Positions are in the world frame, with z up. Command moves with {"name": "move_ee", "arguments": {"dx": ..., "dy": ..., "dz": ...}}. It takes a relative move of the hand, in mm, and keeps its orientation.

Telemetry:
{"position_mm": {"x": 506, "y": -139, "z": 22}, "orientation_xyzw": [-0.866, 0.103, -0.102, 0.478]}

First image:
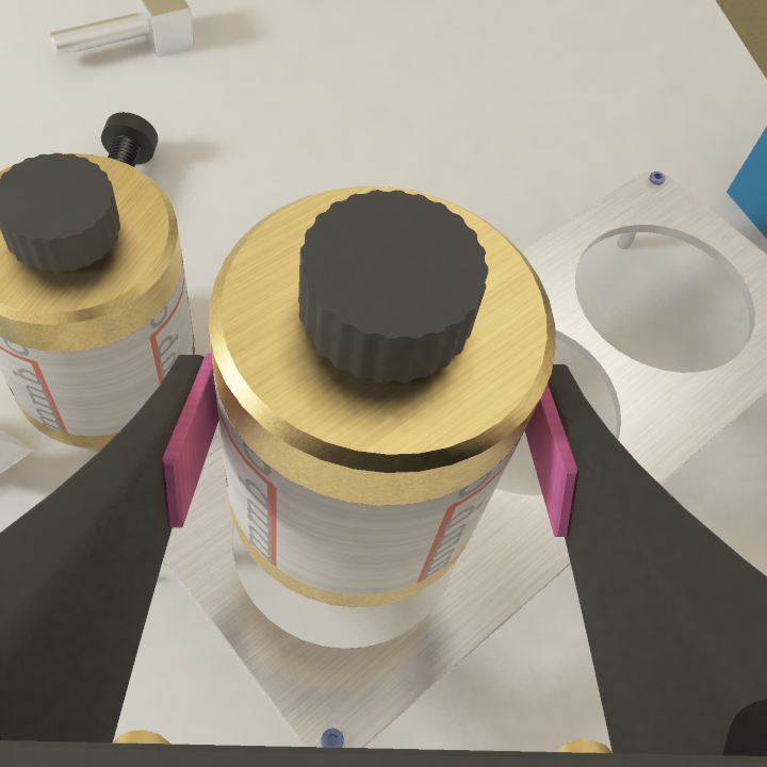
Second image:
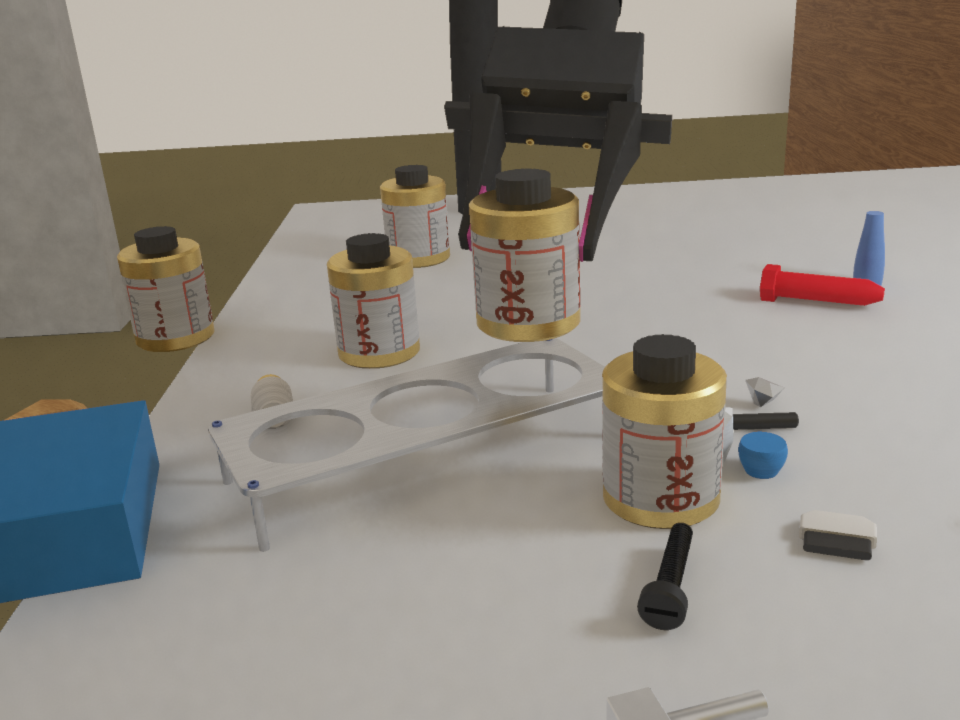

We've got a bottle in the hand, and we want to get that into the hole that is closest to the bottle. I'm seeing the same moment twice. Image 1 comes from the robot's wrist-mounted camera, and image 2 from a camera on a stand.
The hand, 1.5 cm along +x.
{"name": "move_ee", "arguments": {"dx": 15, "dy": 0, "dz": 0}}
